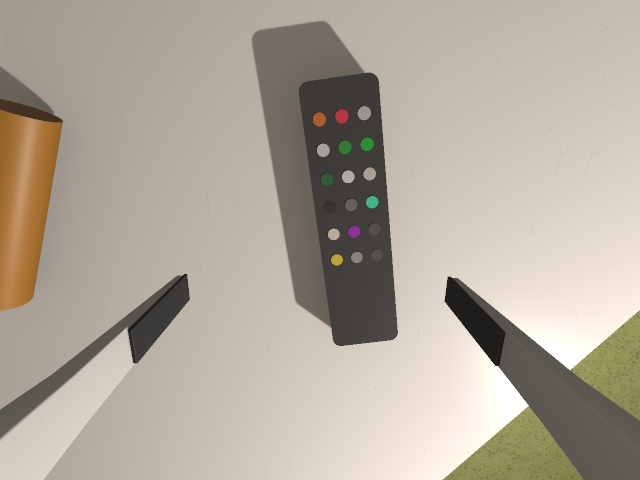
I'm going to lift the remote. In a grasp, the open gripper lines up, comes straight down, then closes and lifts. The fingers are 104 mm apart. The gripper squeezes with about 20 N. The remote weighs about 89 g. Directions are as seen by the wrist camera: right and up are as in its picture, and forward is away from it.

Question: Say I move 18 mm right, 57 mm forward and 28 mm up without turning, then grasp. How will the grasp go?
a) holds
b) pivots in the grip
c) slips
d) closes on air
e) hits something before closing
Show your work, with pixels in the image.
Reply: Open fingertips: [259, 223] and [440, 225]
Their height above the table: 19 mm
Way in: clear.
Between the pads: nothing. They close 2 mm short of it.
Answer: d

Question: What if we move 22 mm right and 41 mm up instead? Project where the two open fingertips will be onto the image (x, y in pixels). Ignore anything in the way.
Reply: [244, 184] and [500, 186]

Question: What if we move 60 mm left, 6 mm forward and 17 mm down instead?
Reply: [50, 325] and [297, 327]

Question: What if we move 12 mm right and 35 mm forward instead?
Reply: [238, 277] and [442, 278]

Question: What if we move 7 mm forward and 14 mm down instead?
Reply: [195, 318] and [439, 320]

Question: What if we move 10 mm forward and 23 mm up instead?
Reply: [197, 231] and [437, 233]

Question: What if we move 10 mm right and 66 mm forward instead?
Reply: [247, 271] and [420, 272]

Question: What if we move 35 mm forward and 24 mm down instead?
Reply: [215, 324] and [420, 325]

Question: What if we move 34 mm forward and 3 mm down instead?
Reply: [214, 282] and [420, 284]
